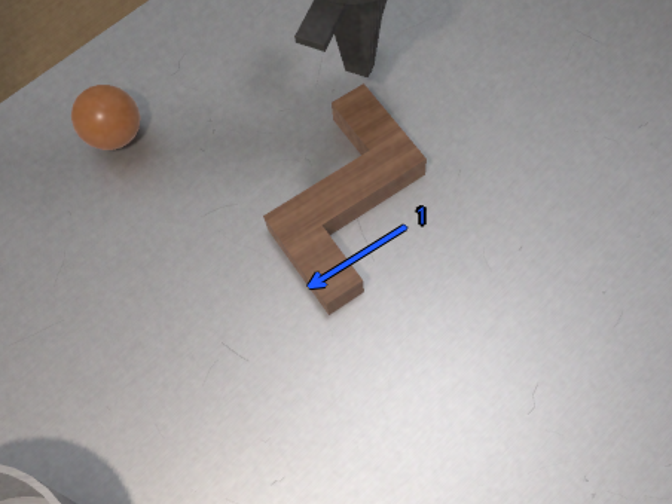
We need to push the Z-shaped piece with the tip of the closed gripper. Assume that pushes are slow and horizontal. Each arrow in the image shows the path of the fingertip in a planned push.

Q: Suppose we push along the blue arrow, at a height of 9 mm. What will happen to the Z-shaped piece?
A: It slides, and turns clockwise by about 15° (seen from above).
